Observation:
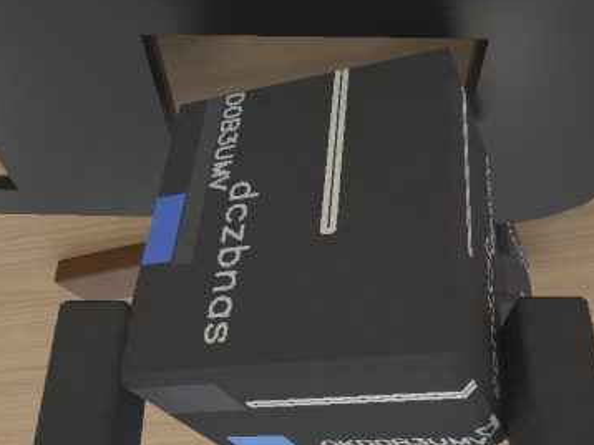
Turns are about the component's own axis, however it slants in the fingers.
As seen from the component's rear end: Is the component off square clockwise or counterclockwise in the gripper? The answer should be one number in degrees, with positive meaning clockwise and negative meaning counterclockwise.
-21

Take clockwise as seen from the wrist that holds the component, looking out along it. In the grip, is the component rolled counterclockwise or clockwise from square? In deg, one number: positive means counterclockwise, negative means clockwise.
21

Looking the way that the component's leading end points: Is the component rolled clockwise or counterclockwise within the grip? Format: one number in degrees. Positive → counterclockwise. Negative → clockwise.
21

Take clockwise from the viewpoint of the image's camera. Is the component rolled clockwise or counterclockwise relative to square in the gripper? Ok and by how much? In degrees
21 degrees counterclockwise
